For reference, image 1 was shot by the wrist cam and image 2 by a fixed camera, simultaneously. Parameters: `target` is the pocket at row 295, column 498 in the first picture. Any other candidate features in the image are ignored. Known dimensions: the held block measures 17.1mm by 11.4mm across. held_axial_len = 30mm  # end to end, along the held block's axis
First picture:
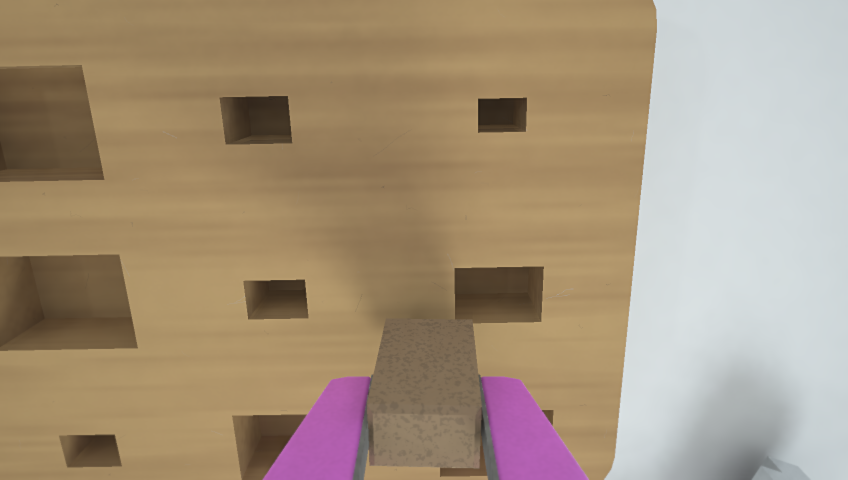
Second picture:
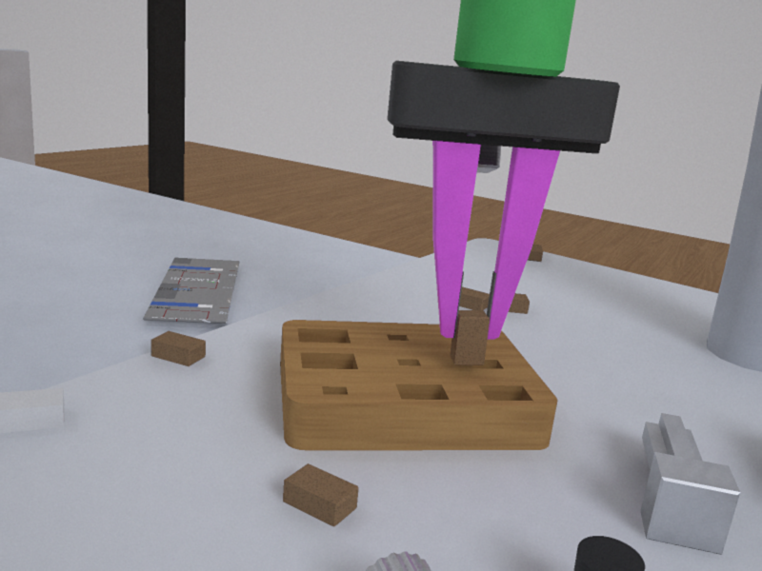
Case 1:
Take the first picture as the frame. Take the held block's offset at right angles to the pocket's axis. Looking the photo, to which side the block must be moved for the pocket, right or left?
Right

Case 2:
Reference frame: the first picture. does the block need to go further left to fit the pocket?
no

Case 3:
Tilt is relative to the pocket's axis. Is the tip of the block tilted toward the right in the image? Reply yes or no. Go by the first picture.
yes

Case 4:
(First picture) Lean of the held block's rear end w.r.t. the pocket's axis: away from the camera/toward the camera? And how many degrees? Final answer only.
Away, 1.2 degrees

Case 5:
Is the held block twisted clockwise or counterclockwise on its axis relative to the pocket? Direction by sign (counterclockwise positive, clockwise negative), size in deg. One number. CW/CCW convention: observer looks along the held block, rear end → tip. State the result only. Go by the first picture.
-1.2

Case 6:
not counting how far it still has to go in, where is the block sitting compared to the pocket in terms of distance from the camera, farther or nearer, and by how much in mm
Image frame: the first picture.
farther, 5.7 mm

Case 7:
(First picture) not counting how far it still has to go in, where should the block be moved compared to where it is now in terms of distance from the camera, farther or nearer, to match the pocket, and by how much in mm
nearer, 5.7 mm
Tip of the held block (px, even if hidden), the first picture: (429, 342)
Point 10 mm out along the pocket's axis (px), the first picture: (505, 316)
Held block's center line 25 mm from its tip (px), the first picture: (425, 420)
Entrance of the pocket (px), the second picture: (485, 364)
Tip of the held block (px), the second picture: (466, 361)
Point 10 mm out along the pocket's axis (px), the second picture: (488, 348)
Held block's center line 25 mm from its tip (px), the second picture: (471, 321)
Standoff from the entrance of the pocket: 4.8 mm
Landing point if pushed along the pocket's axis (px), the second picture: (465, 369)
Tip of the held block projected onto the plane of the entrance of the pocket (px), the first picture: (429, 331)
